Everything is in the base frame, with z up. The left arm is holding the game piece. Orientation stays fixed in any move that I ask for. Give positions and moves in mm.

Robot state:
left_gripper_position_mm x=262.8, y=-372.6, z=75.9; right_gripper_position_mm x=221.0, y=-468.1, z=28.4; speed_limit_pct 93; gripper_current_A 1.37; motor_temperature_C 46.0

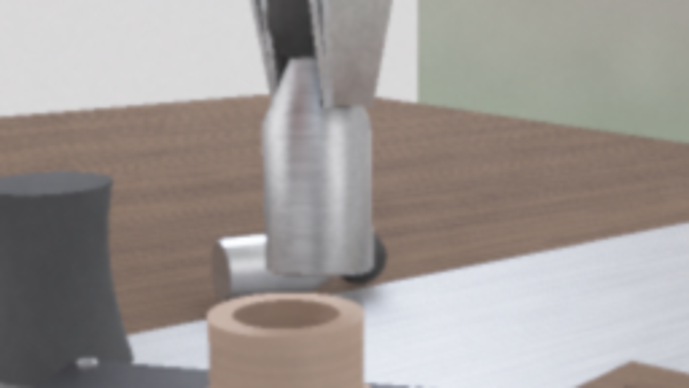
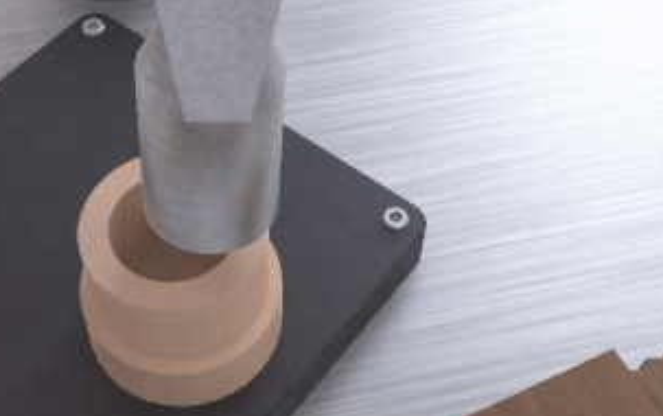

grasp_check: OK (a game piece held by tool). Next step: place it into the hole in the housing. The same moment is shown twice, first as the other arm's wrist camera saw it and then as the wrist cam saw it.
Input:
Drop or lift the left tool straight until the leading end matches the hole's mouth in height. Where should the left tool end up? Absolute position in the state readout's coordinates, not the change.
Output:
x=262.8, y=-372.6, z=68.0
